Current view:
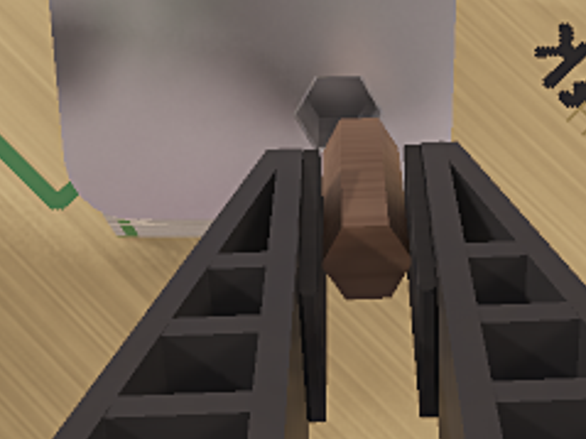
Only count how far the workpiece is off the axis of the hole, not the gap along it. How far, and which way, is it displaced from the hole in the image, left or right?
3 mm right
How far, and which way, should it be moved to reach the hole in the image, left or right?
3 mm left
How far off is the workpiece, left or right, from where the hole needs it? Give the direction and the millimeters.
3 mm right
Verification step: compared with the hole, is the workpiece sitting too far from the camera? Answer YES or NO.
YES
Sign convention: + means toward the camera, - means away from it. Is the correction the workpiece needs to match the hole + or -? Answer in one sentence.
The correction is +.
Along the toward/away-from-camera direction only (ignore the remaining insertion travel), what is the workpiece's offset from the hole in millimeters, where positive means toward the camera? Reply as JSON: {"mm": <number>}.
{"mm": -2}
